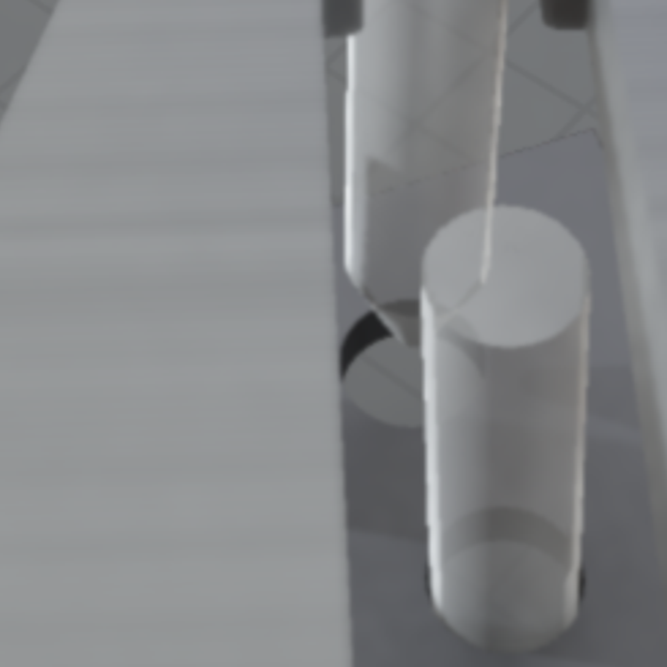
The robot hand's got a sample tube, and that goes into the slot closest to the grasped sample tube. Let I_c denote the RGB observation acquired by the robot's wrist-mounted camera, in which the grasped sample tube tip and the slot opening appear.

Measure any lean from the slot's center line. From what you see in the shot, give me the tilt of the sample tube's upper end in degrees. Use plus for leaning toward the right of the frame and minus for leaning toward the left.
3°

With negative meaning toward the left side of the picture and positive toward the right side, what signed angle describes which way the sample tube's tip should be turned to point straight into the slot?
+3°

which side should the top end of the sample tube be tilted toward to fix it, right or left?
left
